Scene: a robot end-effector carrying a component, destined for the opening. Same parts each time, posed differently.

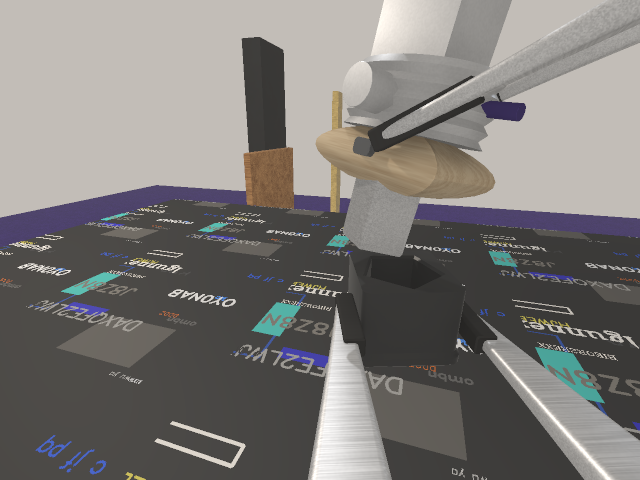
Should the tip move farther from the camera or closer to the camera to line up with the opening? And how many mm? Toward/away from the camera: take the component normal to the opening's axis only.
6.0 mm closer

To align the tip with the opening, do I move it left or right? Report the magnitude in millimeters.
11.1 mm right

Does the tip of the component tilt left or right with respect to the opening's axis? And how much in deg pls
11.5 degrees left

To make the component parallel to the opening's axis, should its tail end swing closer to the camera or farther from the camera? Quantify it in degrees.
3.8 degrees closer
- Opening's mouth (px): (400, 268)

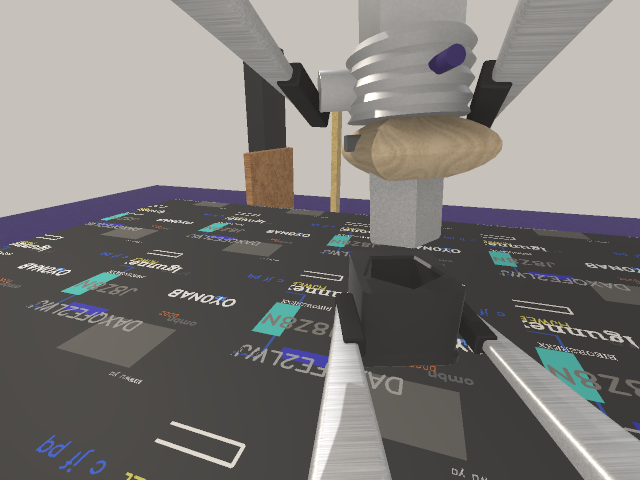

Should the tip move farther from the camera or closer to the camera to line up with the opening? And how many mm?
2.4 mm closer

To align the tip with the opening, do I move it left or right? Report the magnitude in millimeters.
0.8 mm right

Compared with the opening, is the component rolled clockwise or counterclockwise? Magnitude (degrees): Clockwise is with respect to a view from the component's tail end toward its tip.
2.1 degrees counterclockwise

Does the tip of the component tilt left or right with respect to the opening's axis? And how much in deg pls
4.2 degrees right

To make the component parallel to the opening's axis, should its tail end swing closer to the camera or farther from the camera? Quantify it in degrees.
2.5 degrees closer
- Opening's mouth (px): (400, 268)

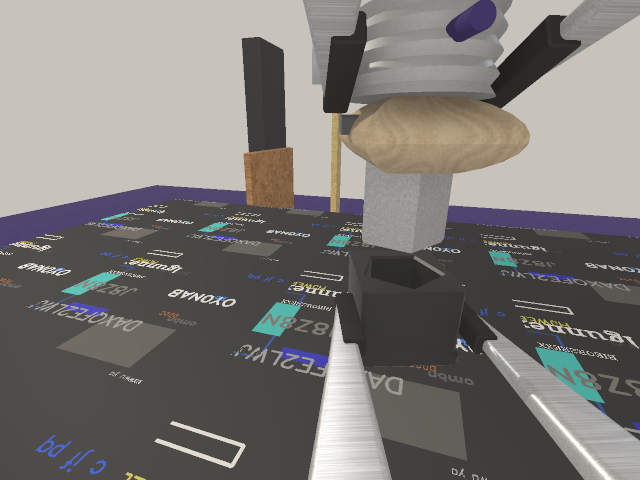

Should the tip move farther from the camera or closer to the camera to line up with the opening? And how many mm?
13.7 mm farther

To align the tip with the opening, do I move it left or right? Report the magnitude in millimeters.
1.7 mm right

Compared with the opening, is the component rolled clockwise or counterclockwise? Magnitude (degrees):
0.0 degrees

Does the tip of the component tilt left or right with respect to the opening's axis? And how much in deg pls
0.0 degrees

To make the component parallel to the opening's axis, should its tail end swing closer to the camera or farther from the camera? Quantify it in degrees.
0.0 degrees
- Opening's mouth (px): (400, 268)

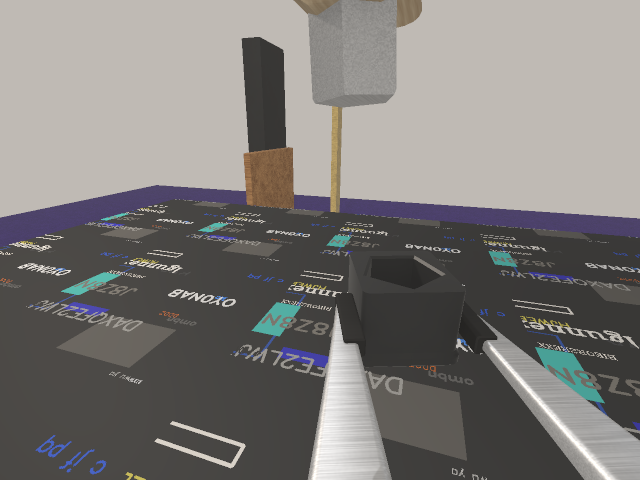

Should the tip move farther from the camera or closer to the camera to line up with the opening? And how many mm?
4.7 mm farther

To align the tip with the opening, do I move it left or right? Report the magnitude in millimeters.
19.9 mm right

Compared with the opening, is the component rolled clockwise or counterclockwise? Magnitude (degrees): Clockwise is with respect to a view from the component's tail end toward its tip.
22.1 degrees clockwise

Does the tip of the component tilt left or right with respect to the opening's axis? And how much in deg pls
4.3 degrees right

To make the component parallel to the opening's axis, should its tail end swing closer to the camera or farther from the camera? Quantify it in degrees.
4.9 degrees closer
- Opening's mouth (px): (400, 268)

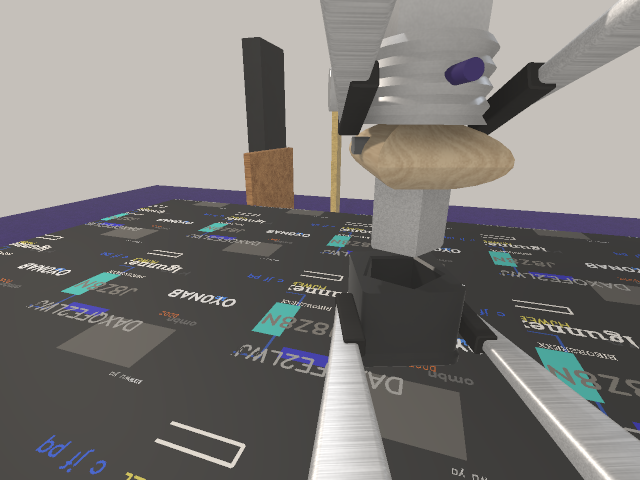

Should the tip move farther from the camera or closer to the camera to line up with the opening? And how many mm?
0.0 mm

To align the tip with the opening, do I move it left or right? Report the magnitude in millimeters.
0.0 mm

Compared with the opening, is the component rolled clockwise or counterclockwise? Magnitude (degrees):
0.0 degrees

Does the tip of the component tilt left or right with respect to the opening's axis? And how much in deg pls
0.0 degrees

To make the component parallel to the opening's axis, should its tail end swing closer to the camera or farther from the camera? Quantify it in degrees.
0.0 degrees
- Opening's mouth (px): (400, 268)
